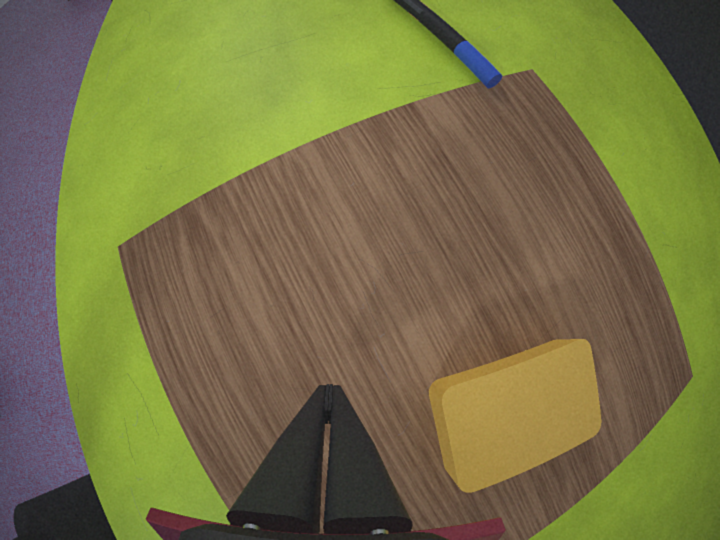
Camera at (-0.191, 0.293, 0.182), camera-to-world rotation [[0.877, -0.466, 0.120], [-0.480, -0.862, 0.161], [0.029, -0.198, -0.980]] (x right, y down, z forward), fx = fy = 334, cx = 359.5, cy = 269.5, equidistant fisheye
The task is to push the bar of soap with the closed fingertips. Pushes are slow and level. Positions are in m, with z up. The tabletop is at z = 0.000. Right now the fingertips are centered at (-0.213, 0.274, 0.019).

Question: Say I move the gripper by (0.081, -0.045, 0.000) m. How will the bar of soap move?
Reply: It slides, and turns clockwise by about 10° (seen from above).
